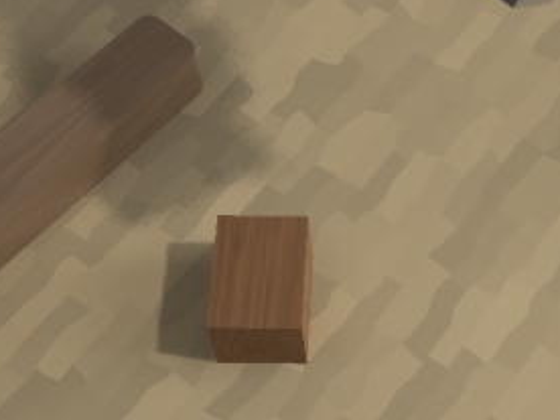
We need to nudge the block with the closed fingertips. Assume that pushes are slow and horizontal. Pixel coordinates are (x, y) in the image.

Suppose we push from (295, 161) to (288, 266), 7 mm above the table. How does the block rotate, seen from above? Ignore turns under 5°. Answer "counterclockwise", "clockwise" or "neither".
clockwise
